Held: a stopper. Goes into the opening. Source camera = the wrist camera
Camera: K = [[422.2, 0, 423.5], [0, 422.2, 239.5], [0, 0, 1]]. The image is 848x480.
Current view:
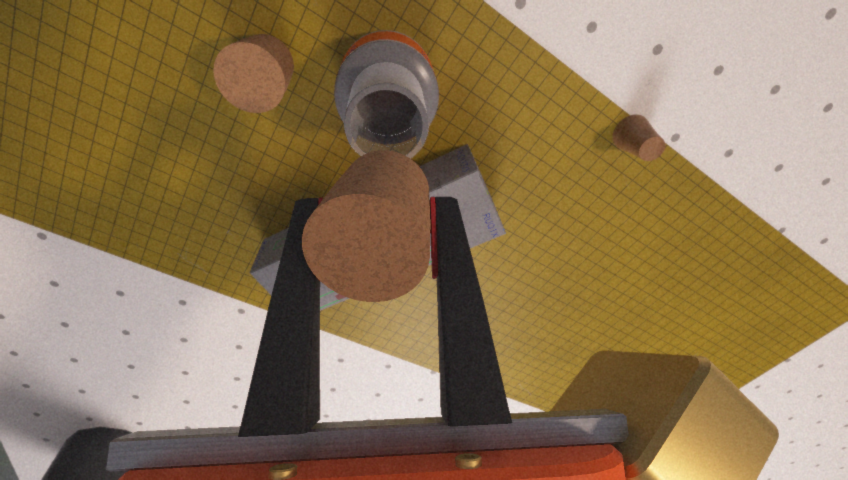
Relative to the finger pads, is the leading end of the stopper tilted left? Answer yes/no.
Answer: No
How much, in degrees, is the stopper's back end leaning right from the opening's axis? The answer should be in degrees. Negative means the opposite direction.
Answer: -8
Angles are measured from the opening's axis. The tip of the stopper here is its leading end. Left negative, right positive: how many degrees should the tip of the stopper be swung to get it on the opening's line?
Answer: -8°
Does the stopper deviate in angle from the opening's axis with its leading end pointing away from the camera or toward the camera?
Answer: Away
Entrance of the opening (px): (386, 126)
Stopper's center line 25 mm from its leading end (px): (369, 240)
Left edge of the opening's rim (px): (350, 125)
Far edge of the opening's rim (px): (386, 160)
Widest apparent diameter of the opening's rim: 73 px
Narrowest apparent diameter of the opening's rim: 69 px
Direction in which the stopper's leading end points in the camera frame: [0.07, -0.53, 0.85]
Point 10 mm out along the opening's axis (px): (386, 137)
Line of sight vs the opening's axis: 20°
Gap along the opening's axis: 46 mm
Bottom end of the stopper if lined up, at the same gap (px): (386, 187)
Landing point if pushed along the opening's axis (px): (386, 130)
